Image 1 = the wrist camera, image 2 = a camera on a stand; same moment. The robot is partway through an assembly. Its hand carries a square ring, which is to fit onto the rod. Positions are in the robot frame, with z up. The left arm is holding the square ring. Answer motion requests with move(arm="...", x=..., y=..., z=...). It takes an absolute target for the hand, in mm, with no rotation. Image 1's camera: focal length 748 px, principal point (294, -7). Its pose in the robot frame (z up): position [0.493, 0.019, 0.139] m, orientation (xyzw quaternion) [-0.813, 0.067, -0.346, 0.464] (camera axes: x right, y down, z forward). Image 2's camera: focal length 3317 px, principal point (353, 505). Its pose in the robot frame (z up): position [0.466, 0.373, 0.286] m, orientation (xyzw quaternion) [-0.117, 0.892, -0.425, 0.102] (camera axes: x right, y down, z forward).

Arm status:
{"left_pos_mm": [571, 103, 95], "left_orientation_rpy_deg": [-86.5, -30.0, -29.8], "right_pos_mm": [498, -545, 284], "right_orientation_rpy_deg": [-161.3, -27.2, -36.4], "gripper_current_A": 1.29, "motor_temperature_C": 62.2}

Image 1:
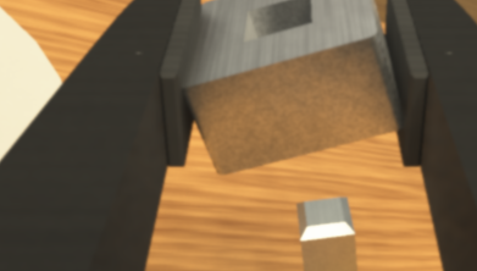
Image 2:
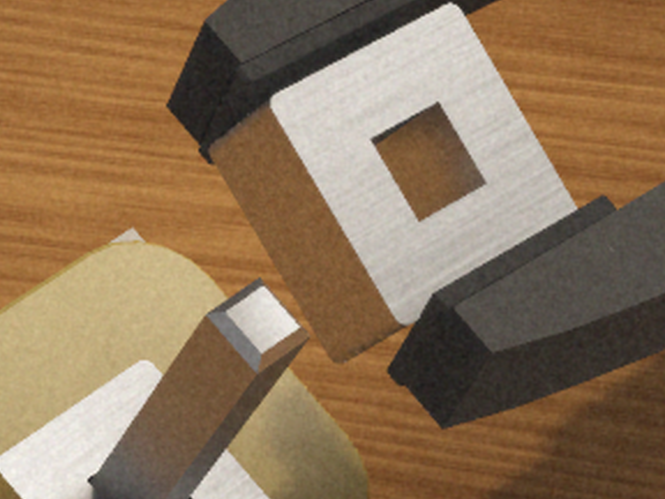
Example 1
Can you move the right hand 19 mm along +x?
move(arm="right", x=517, y=-545, z=284)
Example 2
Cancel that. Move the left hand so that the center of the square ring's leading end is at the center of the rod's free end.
move(arm="left", x=586, y=99, z=76)
